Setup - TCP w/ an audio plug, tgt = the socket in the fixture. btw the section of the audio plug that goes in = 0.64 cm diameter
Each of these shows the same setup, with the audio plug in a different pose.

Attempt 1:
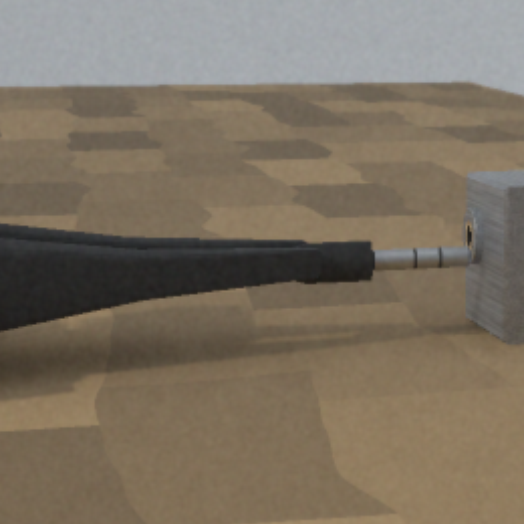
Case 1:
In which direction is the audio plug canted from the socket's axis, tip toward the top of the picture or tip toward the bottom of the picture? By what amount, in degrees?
0°
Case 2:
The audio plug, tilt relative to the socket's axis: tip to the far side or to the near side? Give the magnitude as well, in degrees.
near side, 5°

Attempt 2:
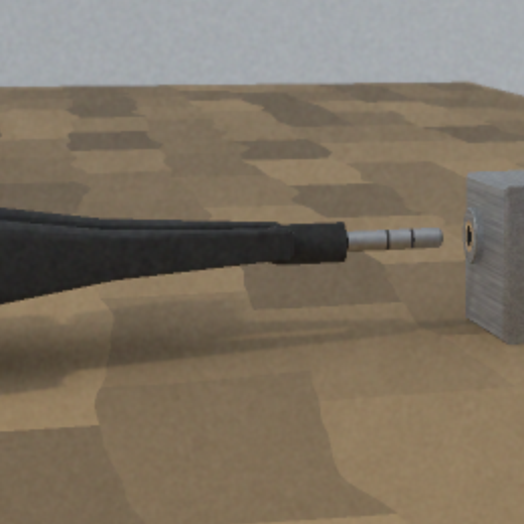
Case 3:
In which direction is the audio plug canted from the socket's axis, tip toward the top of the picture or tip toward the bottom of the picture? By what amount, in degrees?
0°
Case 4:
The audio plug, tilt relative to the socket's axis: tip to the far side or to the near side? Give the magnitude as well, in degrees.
0°

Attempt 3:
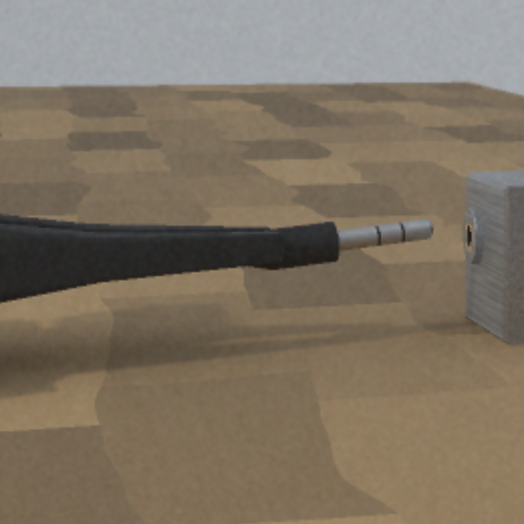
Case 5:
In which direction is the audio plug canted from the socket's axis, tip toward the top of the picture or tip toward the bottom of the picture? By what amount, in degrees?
up, 5°
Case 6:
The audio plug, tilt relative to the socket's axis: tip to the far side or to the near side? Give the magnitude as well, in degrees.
far side, 4°
